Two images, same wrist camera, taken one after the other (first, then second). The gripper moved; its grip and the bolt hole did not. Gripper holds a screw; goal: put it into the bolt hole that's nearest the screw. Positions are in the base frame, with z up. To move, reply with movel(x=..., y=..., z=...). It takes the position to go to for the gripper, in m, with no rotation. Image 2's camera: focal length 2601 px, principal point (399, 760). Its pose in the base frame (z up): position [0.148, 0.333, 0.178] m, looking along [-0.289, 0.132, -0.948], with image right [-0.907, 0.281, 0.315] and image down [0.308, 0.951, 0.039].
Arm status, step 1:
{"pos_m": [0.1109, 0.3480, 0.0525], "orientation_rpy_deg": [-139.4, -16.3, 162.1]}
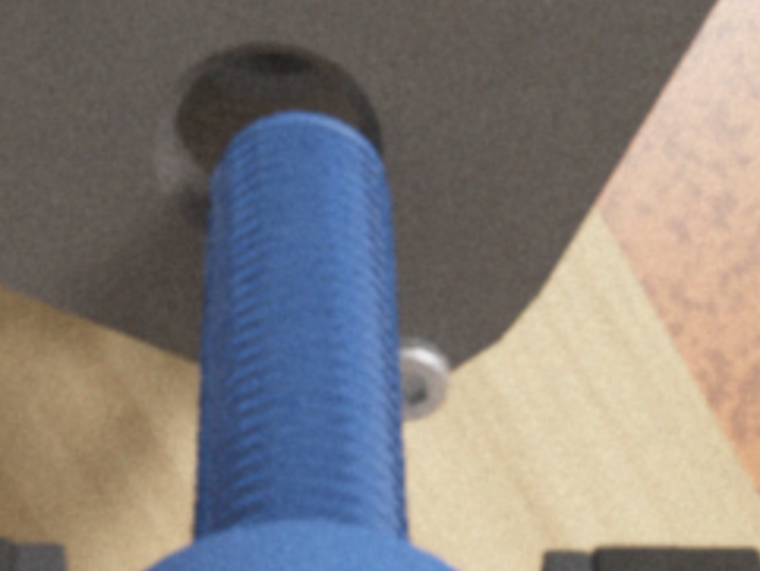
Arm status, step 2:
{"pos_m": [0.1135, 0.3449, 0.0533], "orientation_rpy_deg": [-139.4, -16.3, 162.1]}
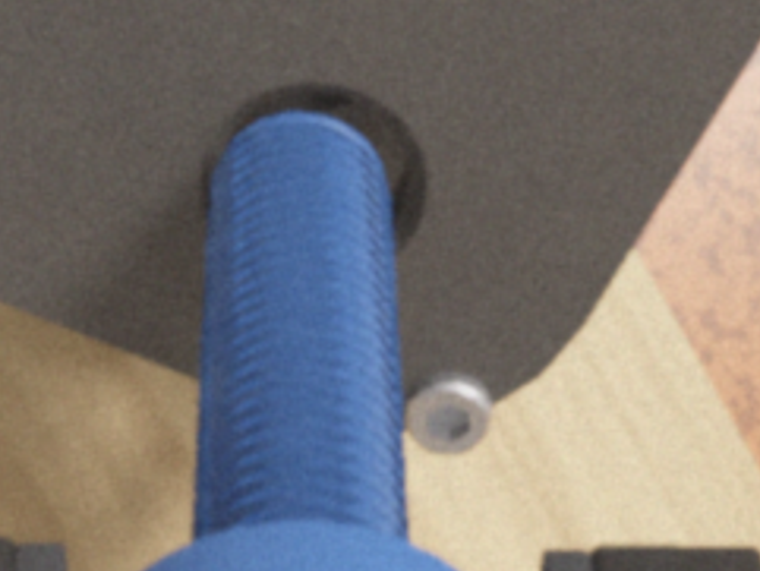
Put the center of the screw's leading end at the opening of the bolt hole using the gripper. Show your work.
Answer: Now at [0.1135, 0.3449, 0.0533]
Move by [-0.0010, 0.0000, 0.0000]
x: 0.1135 - 0.0010 = 0.1125
y: 0.3449 + 0.0000 = 0.3449
z: 0.0533 + 0.0000 = 0.0533
So: movel(x=0.1125, y=0.3449, z=0.0533)

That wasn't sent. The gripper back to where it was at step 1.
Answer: movel(x=0.1109, y=0.3480, z=0.0525)
